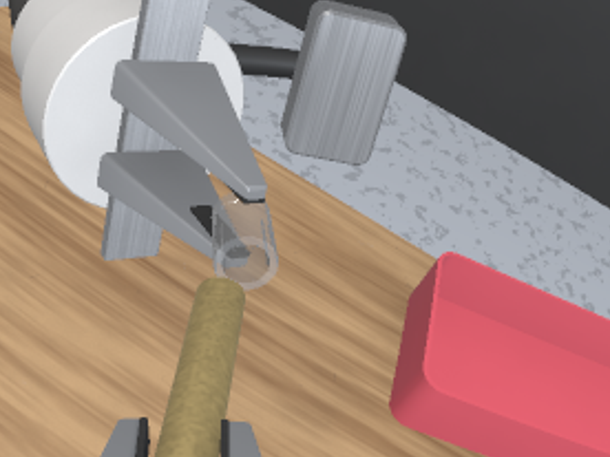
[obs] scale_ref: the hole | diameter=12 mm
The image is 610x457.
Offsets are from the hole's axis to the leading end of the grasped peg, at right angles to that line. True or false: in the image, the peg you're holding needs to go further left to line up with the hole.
False
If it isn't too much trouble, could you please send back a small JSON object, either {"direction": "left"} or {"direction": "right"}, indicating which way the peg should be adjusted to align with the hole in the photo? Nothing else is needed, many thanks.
{"direction": "right"}
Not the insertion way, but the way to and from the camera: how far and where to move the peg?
11 mm farther from the camera
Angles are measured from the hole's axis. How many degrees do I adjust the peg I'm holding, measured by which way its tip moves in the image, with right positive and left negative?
-10°
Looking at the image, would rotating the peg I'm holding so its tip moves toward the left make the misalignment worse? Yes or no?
No
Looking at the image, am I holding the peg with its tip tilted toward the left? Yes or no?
No
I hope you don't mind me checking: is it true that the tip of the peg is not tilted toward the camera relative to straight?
No
